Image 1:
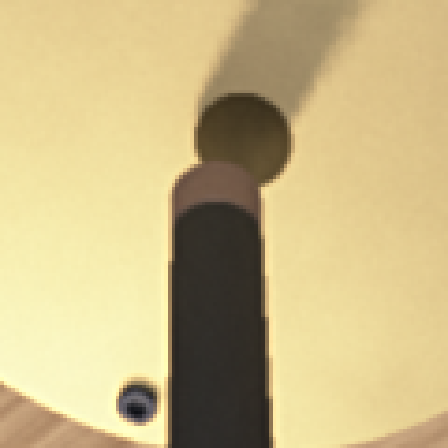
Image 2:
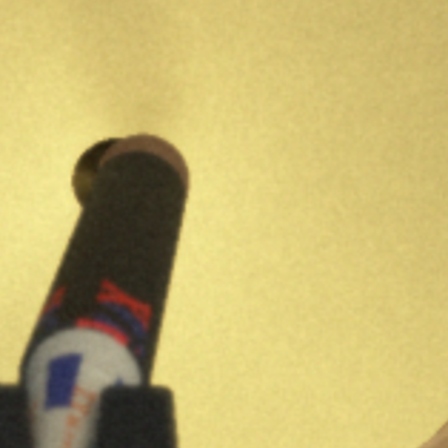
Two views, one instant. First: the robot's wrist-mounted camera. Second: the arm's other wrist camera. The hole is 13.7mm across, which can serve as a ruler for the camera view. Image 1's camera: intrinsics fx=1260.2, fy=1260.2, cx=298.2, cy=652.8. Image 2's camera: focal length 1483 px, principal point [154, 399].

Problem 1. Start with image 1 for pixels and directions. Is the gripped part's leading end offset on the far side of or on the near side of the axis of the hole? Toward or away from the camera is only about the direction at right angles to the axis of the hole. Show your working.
Image 1: leading end at [216, 196], hole at [243, 142]
Image 2: leading end at [144, 177], hole at [120, 182]
Let g be the gap along the axis, d the offset away from image 1's camera, and s the offset to the right in image 1
s ≈ -2.7 mm
In image 1 it looks 7.3 mm out along the axis: 0.43 g + 0.9 d + 0.02 s = 7.3
In image 2 it looks -0.9 mm out along the axis: 0.45 g - 0.89 d - 0.09 s = -0.9
Solving: g = 7.0 mm, d = 4.8 mm
=> Far side
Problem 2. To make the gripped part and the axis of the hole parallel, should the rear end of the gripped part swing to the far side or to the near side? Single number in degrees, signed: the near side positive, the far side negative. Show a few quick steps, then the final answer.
If it were straight, the gripped part would be seen about 28° from end-on
It's seen about 37° from end-on
Its rear end leans 37 - 28 = 9° to the far side, so its leading end points to the near side
=> 9
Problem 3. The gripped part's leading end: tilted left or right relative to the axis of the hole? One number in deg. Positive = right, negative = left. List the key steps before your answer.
Leading end at [216, 196]
30 mm back along its center line: [218, 352]
If it were straight, that would be at [198, 318]
The difference has a component of 24.3 px right
At about 8.31 px/mm, that's 24.3 / 8.31 = 2.9 mm
Its rear end leans asin(2.9 / 30) = 6° that way, so its leading end points left
=> -6
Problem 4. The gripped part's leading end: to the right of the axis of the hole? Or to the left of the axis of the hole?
Left
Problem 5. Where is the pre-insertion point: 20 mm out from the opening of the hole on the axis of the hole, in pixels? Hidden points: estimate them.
[234, 214]
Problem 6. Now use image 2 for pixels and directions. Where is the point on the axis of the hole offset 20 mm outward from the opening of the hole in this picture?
[115, 253]
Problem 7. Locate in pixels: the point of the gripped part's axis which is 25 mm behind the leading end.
[125, 239]
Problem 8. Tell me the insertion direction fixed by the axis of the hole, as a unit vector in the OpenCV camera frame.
[0.01, -0.57, 0.82]
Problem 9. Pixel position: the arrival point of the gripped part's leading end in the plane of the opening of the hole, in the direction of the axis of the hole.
[144, 154]
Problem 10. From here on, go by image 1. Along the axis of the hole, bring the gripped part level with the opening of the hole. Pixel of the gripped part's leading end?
[219, 172]
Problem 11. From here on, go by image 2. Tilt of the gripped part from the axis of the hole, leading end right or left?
Right
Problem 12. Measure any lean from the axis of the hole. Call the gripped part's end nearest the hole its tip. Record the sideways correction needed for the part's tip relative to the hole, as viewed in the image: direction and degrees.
Left, 5°
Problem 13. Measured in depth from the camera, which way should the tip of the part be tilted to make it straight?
Toward the camera
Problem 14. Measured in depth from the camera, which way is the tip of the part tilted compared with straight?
Away from the camera
